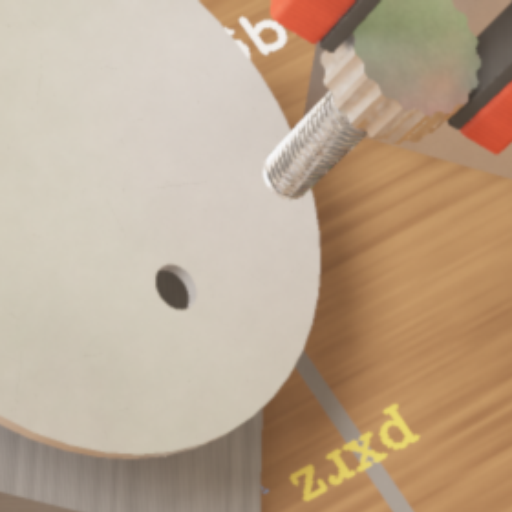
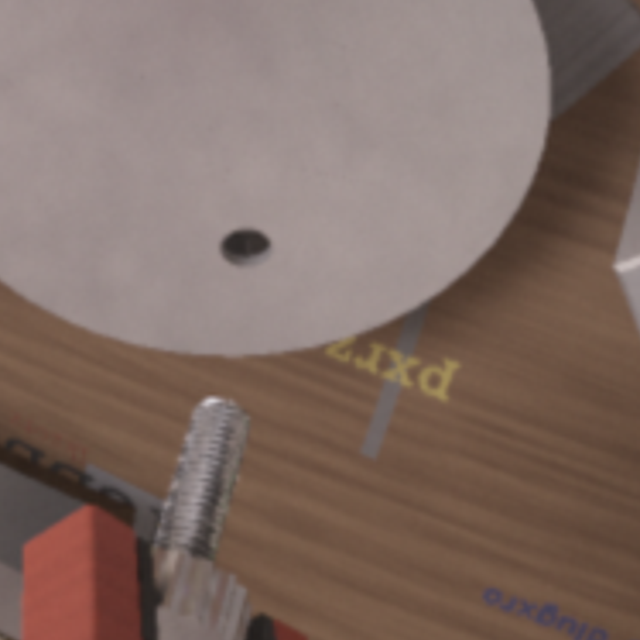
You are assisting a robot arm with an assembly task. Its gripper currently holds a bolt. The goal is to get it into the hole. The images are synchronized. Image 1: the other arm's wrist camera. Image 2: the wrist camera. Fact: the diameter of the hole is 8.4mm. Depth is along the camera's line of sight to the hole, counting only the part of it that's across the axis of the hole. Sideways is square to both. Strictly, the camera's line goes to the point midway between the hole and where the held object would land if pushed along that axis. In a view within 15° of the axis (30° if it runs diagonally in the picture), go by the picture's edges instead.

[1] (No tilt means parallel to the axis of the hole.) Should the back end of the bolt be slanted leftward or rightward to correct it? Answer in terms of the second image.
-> It should be slanted rightward.

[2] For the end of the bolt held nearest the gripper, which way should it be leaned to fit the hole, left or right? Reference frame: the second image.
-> right

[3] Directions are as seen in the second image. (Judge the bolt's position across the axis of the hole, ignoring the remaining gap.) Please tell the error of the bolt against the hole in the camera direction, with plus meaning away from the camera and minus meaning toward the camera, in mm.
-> -2.6 mm

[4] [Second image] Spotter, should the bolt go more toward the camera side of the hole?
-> No

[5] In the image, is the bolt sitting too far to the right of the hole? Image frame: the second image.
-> No

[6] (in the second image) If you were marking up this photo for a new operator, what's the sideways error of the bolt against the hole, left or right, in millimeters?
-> Left, 2.5 mm

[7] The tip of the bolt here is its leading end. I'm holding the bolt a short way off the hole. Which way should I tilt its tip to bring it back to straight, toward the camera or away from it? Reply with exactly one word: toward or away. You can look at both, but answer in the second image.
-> toward
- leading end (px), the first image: (285, 176)
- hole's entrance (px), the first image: (176, 287)
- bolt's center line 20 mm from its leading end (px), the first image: (352, 109)
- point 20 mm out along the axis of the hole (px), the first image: (242, 234)
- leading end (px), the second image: (222, 417)
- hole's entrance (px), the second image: (246, 248)
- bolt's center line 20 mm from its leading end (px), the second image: (188, 535)
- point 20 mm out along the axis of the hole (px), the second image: (243, 341)
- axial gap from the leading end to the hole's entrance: 36.4 mm
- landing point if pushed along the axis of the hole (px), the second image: (230, 235)
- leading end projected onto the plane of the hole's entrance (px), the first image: (158, 279)
